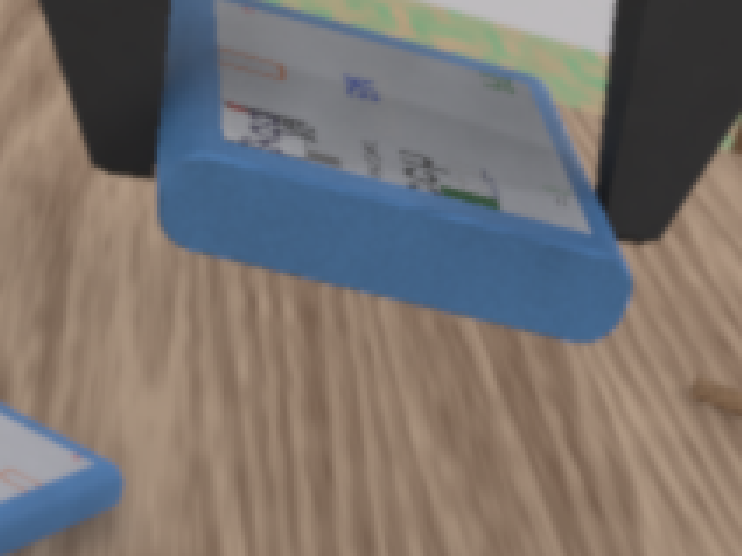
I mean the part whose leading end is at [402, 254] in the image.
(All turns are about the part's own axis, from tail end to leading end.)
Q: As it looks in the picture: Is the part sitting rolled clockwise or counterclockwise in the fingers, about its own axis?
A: Clockwise
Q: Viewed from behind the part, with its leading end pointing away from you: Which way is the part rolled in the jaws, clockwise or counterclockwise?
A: Counterclockwise
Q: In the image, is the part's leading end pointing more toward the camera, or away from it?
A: Toward
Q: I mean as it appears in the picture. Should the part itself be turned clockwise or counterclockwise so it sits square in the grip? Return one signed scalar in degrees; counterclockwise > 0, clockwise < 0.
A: 6.7
